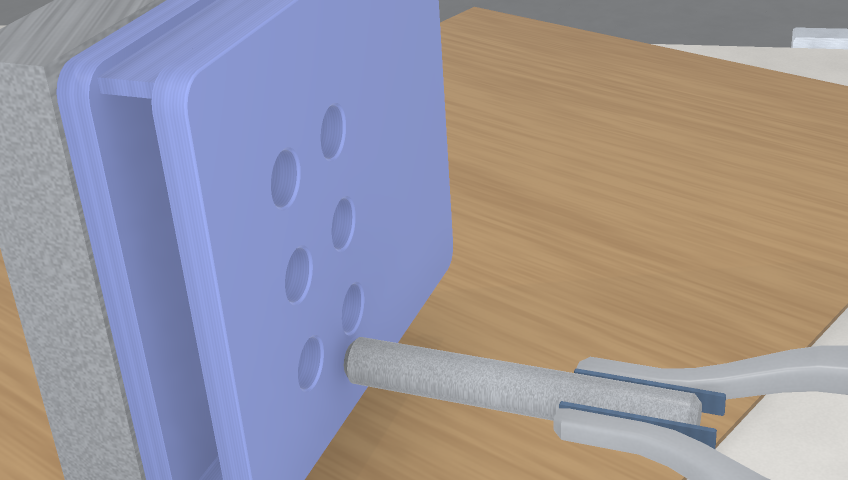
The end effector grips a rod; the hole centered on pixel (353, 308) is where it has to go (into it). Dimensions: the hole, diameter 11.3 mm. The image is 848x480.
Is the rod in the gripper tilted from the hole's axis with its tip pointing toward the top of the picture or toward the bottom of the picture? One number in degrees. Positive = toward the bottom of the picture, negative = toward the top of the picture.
0
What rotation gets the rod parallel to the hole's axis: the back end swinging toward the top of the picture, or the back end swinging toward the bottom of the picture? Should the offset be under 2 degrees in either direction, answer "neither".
neither
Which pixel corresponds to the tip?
[350, 359]
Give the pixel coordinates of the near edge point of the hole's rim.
[343, 306]
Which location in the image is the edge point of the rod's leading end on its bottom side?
[347, 375]
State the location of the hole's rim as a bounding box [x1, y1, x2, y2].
[342, 284, 363, 333]
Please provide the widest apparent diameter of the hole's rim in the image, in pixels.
49 px
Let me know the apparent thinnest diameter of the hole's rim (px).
19 px
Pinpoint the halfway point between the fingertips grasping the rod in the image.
[567, 395]
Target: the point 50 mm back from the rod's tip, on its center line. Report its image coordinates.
[563, 396]
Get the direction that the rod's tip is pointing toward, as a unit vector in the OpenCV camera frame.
[-0.93, -0.13, 0.34]
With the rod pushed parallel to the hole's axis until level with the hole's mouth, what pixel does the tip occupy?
[345, 358]
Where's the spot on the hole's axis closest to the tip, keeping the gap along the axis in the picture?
[358, 309]
